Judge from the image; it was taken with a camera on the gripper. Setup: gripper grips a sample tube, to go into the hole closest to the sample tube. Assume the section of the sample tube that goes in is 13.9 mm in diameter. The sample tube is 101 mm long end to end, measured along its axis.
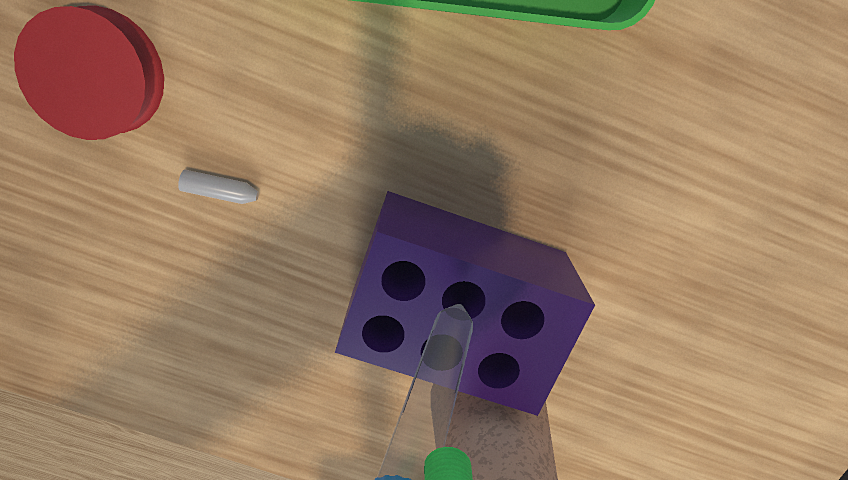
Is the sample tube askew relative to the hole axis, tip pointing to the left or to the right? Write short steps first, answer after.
Tip at x=459, y=308
50 mm back along its center line: x=434, y=388
If it were straight, that would be at x=465, y=387
The difference has a component of 31.3 px to the left
At about 3.36 px/mm, that's 31.3 / 3.36 = 9.3 mm
Its back end leans asin(9.3 / 50) = 11° that way, so its tip points to the right
Final answer: Right
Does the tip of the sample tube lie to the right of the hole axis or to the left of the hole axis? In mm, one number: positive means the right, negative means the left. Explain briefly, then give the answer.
Tip at x=459, y=308, hole at x=463, y=301
Gap along the axis ≈ 8.9 mm
Pushed straight in, it lands at x=458, y=297
Its miss has a component of 5.2 px to the left
Scale that way ≈ 2.56 px/mm
Offset = 5.2 / 2.56 = 2.0 mm
Final answer: -2.0
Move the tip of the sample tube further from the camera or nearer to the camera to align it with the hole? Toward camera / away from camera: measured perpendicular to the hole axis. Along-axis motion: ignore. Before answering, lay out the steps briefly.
Tip at x=459, y=308, hole at x=463, y=301
Gap along the axis ≈ 8.9 mm
Pushed straight in, it lands at x=458, y=297
Its miss has a component of 4.2 px nearer to the camera
Scale that way ≈ 2.29 px/mm
Offset = 4.2 / 2.29 = 1.8 mm
Final answer: Further
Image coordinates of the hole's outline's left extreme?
x=441, y=302
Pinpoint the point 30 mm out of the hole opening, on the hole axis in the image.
x=467, y=341
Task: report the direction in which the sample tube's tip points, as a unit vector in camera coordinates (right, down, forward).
[0.20, -0.36, 0.91]
